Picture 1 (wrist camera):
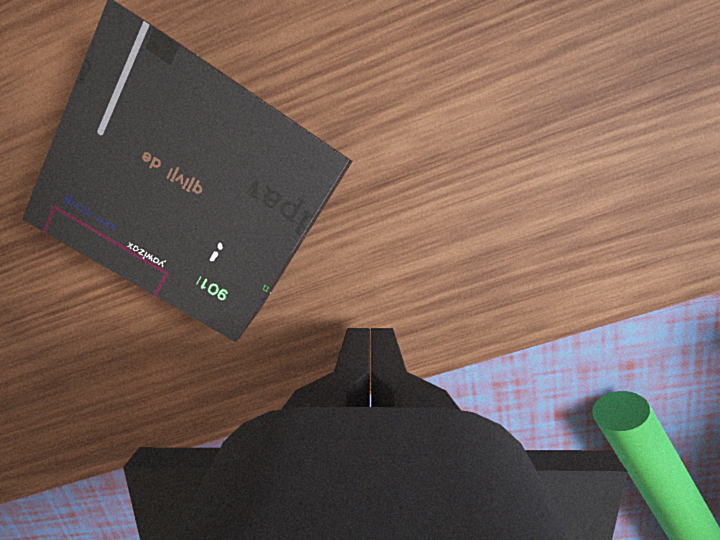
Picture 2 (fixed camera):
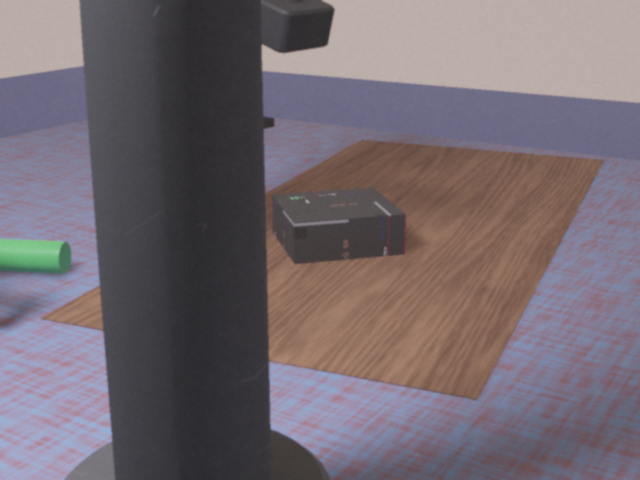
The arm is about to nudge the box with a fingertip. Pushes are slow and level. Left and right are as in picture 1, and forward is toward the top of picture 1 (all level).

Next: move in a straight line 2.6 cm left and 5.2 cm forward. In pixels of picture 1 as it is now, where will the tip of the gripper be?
(287, 205)

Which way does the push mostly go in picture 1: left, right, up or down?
up

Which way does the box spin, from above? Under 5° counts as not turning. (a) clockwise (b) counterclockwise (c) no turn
b

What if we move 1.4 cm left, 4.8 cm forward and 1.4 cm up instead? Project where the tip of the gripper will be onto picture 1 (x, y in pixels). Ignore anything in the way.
(321, 224)
